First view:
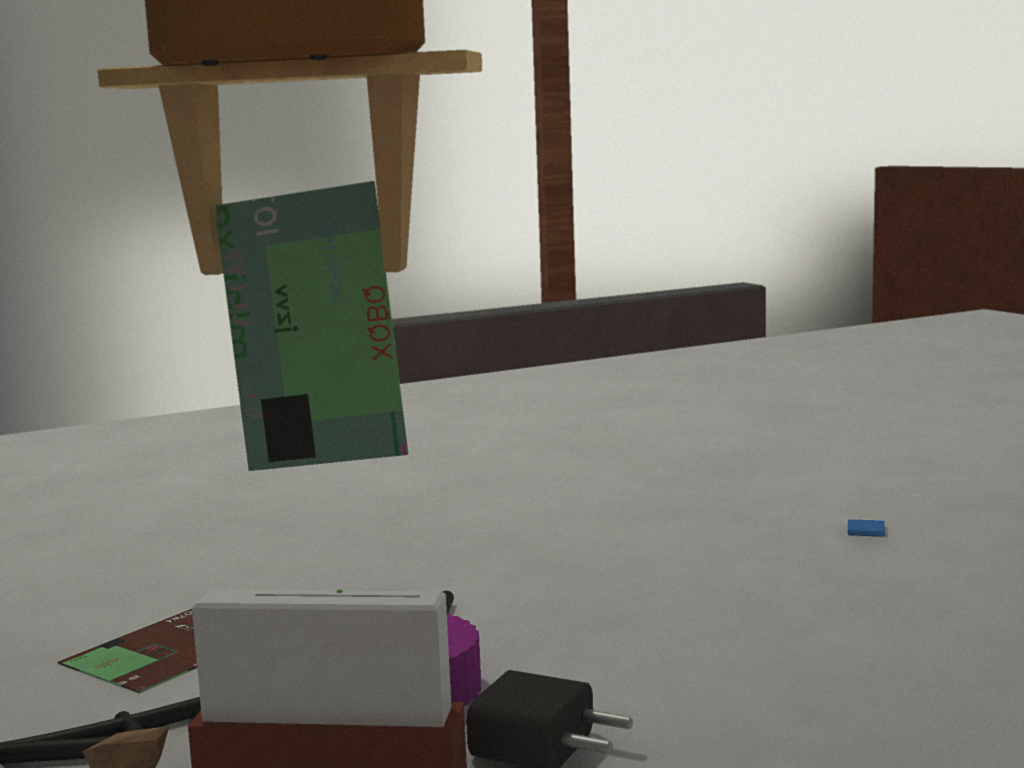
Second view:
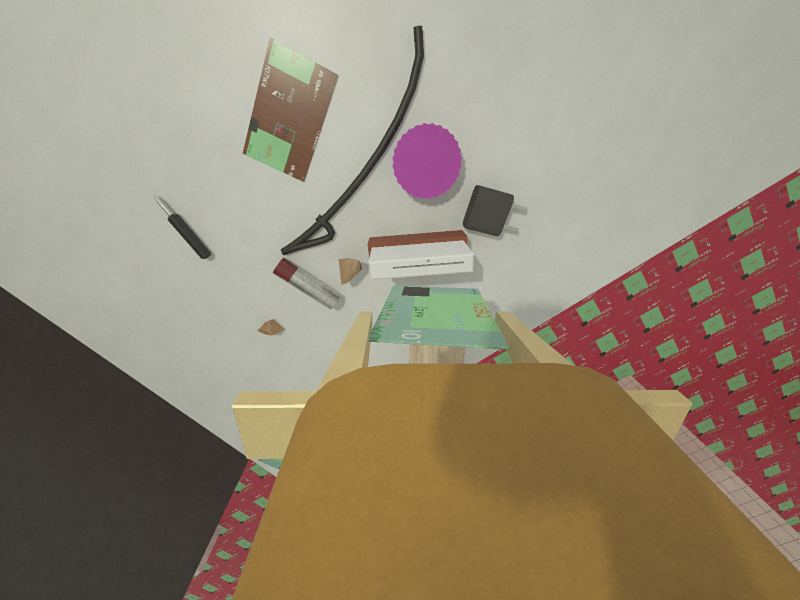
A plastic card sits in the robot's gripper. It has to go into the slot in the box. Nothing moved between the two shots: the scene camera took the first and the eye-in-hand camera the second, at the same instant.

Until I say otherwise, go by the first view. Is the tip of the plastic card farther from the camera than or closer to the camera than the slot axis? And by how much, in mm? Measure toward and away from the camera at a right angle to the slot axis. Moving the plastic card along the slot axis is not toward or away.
0.0 mm

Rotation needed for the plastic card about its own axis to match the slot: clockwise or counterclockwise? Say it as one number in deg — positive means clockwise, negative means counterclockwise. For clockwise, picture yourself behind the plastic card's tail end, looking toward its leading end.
-5

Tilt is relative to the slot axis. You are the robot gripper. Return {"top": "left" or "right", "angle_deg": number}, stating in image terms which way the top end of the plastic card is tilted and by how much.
{"top": "left", "angle_deg": 3}

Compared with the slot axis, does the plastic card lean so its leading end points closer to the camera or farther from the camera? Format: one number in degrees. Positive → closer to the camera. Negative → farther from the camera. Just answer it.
10

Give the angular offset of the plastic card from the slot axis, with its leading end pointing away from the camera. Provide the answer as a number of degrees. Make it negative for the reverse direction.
-10
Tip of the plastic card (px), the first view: (327, 463)
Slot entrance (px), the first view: (336, 595)
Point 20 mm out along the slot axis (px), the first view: (332, 536)
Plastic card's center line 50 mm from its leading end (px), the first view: (307, 306)
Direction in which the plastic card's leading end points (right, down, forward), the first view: [0.12, 0.99, 0.03]
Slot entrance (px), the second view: (428, 265)
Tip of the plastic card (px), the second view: (435, 287)
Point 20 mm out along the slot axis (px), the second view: (431, 274)
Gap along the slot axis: 44.4 mm
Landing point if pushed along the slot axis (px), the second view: (428, 265)
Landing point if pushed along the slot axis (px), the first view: (336, 595)
